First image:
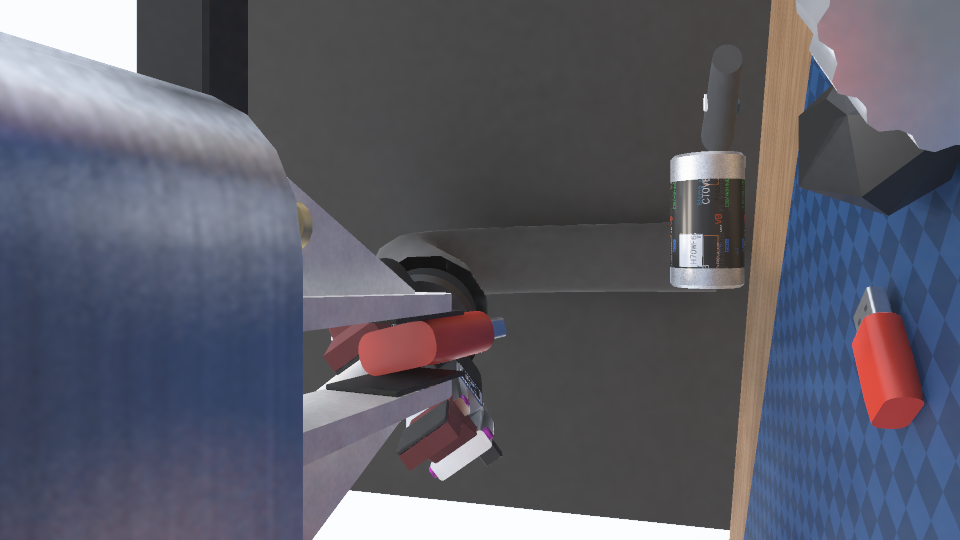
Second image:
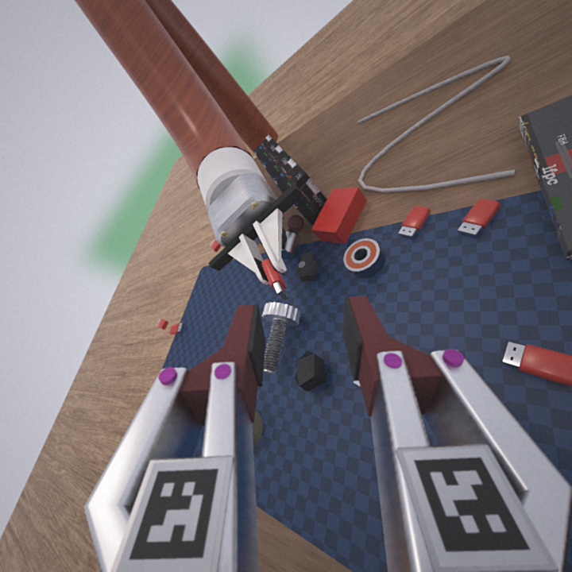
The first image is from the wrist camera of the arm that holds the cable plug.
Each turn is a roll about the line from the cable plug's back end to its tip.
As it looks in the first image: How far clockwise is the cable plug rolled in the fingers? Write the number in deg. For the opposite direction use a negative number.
-14.1
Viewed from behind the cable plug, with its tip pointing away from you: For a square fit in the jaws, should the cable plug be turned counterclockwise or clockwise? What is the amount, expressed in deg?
Clockwise, 14.1°
